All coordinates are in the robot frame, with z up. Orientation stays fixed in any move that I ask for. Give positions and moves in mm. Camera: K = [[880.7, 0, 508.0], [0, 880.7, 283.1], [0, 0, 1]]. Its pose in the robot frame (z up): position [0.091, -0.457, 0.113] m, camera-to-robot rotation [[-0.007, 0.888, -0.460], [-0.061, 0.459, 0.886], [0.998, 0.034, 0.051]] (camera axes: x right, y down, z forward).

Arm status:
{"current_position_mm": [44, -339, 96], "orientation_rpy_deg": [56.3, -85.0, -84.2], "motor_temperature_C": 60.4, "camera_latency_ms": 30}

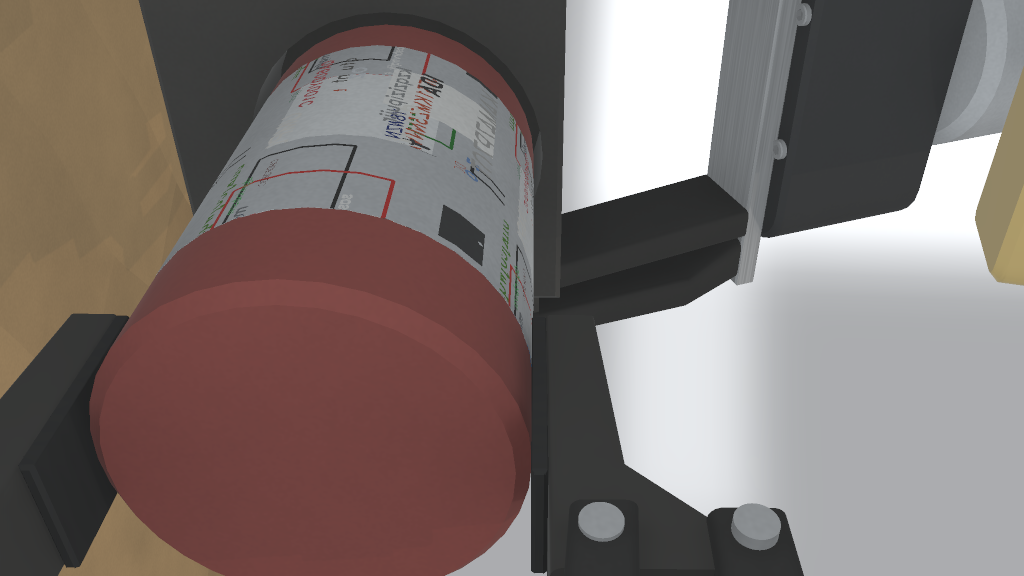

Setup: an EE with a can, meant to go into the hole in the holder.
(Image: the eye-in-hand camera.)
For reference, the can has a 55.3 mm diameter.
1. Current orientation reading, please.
[56.3, -85.0, -84.2]
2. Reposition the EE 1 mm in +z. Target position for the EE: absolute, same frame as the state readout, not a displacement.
[44, -339, 97]
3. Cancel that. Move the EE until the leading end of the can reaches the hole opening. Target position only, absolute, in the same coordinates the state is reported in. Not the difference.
[44, -338, 96]
